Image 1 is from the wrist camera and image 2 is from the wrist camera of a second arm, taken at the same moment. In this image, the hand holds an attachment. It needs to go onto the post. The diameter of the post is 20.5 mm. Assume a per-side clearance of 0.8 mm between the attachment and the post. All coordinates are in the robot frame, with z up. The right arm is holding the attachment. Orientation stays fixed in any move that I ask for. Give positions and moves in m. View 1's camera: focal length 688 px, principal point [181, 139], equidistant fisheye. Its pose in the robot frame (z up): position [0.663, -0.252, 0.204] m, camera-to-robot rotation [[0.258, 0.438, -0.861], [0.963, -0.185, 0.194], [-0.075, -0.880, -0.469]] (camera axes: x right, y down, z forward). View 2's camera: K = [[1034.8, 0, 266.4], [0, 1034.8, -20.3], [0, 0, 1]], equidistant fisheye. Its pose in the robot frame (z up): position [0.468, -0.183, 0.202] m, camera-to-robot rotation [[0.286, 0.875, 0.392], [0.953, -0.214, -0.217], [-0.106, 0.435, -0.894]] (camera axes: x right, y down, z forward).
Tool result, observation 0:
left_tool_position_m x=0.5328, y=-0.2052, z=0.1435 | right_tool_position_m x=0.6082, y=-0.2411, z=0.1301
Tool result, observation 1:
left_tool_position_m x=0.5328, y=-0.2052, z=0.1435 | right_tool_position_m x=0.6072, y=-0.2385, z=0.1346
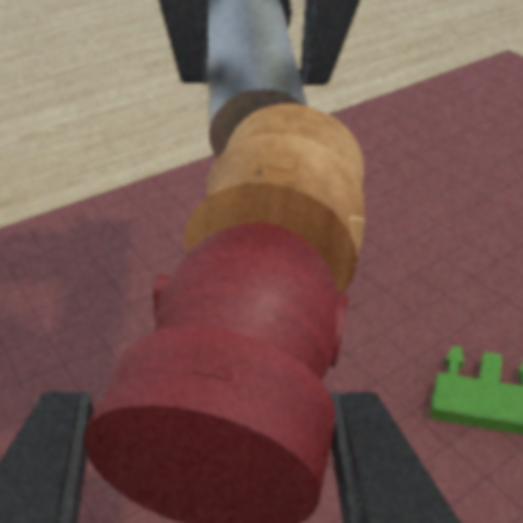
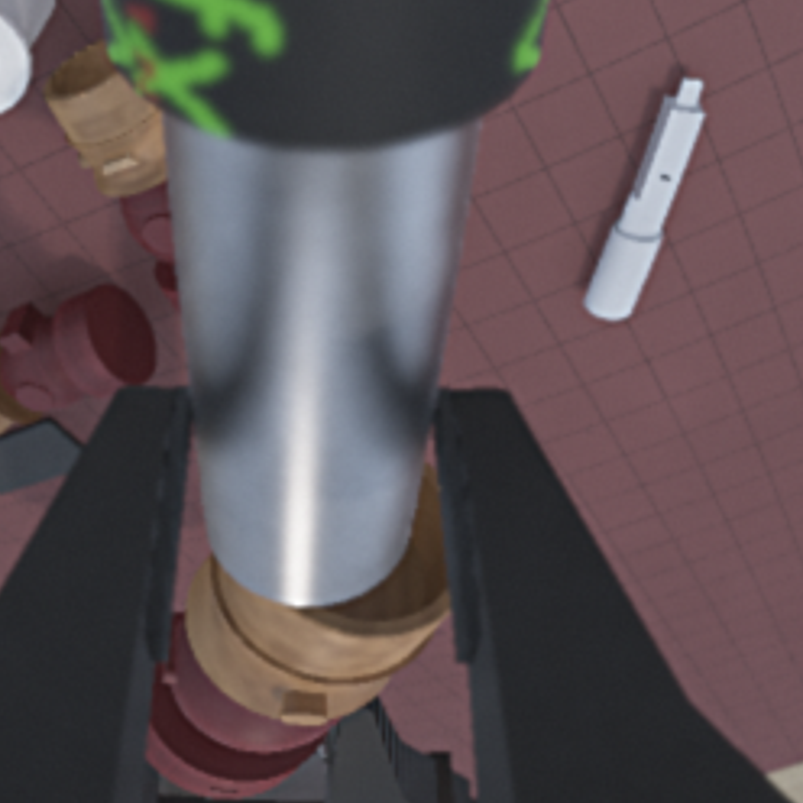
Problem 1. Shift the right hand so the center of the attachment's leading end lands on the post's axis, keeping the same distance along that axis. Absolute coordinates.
x=0.6058, y=-0.2441, z=0.1371
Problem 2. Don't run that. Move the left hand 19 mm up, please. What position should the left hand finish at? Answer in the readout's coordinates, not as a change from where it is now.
x=0.5328, y=-0.2052, z=0.1625
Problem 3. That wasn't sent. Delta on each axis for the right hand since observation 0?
x=-0.0010, y=0.0026, z=0.0045
